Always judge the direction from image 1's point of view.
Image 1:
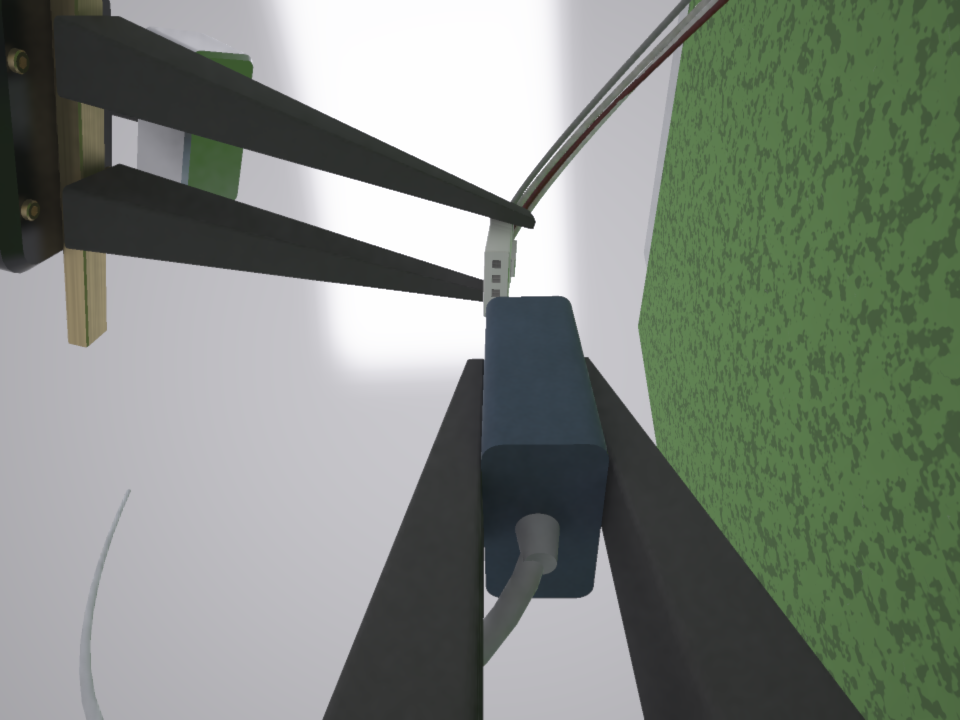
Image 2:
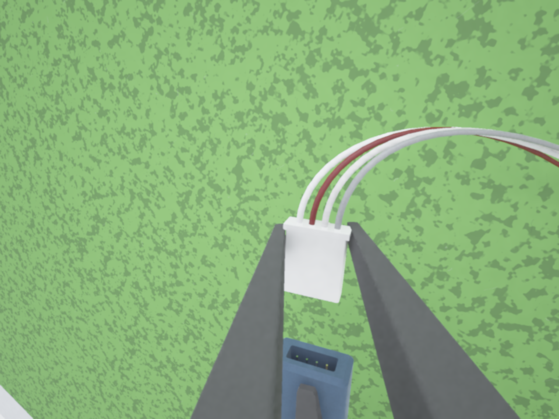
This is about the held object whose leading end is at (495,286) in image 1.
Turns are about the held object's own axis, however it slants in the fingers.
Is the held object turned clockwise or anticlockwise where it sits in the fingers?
anticlockwise

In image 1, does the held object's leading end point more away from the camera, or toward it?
toward

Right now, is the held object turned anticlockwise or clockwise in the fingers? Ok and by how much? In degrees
anticlockwise, 16°
